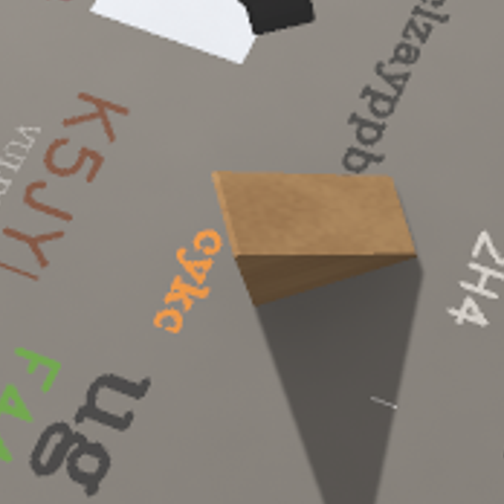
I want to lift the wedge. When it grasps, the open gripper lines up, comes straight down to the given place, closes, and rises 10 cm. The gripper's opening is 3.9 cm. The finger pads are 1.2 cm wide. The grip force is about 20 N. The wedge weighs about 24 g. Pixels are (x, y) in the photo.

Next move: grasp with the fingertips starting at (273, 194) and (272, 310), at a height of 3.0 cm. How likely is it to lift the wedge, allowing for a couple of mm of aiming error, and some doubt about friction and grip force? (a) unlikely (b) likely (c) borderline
a
